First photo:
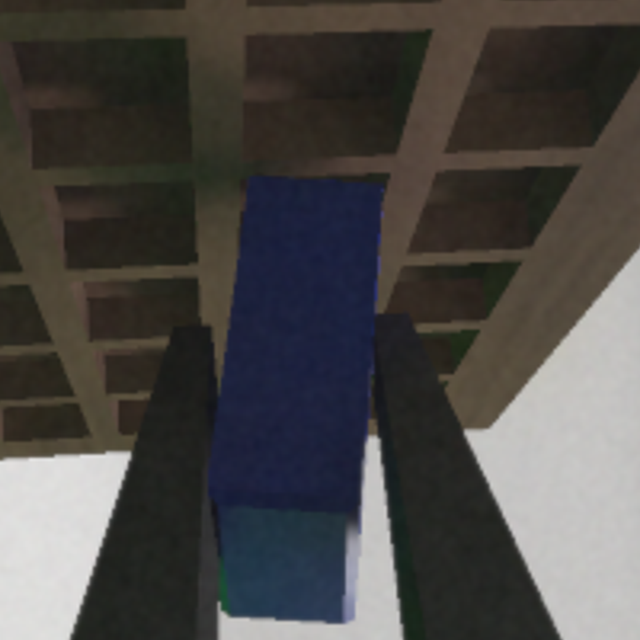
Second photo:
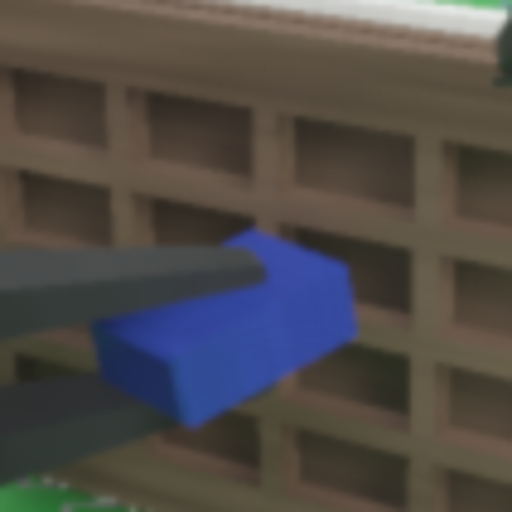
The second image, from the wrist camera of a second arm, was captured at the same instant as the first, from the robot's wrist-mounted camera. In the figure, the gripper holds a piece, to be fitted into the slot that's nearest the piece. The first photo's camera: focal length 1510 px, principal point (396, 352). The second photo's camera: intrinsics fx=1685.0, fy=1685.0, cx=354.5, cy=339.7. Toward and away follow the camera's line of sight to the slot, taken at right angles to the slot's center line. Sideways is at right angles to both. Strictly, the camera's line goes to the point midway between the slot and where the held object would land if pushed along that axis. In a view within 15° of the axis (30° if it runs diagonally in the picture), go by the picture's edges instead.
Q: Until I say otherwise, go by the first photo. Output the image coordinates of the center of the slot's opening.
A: (309, 220)

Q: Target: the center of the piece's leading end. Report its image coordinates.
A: (317, 249)

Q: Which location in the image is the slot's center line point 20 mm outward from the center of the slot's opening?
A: (323, 411)

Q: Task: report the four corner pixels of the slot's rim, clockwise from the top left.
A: (240, 178), (391, 172), (367, 256), (238, 262)

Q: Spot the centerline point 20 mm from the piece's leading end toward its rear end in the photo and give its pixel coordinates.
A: (299, 422)

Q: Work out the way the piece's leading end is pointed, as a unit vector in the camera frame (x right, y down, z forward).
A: [0.05, -0.83, 0.56]

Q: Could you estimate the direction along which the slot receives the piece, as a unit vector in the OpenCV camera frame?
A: [-0.09, -0.97, 0.25]

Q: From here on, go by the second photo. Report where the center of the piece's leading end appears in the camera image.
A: (308, 278)

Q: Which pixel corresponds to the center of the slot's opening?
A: (344, 275)

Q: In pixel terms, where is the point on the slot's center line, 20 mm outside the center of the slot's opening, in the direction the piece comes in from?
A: (279, 318)

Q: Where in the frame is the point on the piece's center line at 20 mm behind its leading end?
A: (211, 330)

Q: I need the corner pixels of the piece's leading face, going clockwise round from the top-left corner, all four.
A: (262, 234), (347, 267), (356, 325), (272, 289)

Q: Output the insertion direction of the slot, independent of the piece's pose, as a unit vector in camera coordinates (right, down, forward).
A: [0.49, -0.36, 0.80]

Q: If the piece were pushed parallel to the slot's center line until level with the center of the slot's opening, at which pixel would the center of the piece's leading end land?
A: (322, 269)

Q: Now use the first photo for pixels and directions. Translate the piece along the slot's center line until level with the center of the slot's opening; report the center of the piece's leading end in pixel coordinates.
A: (313, 206)

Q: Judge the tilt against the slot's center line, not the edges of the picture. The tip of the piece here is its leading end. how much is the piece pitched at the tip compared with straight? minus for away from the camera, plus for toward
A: -20°

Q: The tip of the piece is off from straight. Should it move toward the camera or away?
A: toward

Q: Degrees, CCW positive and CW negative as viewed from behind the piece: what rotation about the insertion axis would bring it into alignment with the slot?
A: -3°

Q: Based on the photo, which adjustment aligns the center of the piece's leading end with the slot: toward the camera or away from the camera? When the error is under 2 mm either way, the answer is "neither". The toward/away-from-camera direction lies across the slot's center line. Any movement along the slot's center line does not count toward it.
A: away

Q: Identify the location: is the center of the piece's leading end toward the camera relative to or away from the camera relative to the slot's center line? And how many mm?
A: 4 mm toward

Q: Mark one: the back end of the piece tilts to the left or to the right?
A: left

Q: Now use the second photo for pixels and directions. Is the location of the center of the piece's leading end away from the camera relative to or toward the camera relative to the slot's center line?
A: away

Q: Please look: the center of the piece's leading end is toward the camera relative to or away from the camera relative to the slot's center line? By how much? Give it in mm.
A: 3 mm away
